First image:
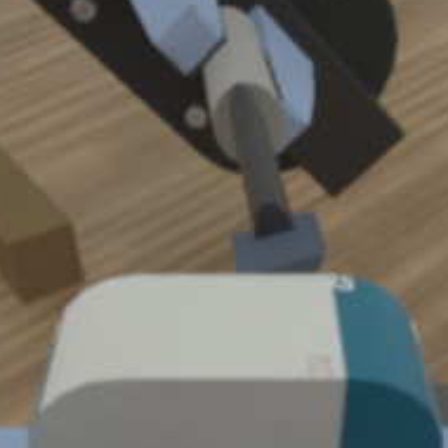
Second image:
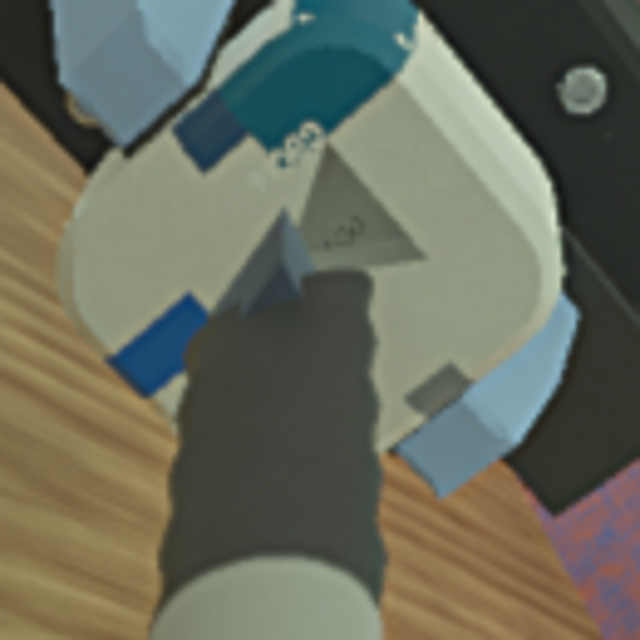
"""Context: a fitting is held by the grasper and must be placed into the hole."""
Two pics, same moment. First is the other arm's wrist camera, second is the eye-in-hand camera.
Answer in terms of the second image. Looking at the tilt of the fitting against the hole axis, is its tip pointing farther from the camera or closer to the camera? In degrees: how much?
Closer, 3.3 deg
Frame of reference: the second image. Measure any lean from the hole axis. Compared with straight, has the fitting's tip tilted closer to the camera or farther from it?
Closer to the camera.
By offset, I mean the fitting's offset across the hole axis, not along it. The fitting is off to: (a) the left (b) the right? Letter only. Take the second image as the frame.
a
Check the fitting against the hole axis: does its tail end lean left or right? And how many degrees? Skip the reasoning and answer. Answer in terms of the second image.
Right, 3.8 deg
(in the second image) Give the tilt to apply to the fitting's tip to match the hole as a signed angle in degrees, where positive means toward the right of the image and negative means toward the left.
+3.8°
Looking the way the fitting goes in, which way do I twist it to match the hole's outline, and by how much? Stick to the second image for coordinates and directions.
Counterclockwise, 15.6°
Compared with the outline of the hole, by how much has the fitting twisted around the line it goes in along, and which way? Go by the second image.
Clockwise, 15.6°.
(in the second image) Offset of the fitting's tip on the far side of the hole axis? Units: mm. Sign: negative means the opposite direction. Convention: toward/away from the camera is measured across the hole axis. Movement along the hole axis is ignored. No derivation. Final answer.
-1.8
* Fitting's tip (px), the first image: [288, 286]
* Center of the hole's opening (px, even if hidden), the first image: [252, 378]
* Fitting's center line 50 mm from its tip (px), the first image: [246, 113]
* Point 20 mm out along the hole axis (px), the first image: [249, 269]
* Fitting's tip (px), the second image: [279, 281]
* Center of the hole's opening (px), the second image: [344, 229]
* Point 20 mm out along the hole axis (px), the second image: [330, 323]
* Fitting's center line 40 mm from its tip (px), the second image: [266, 589]
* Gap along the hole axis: 18.4 mm
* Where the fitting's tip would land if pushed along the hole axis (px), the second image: [297, 198]
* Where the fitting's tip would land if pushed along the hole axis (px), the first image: [297, 388]
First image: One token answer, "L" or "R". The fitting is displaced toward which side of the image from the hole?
R
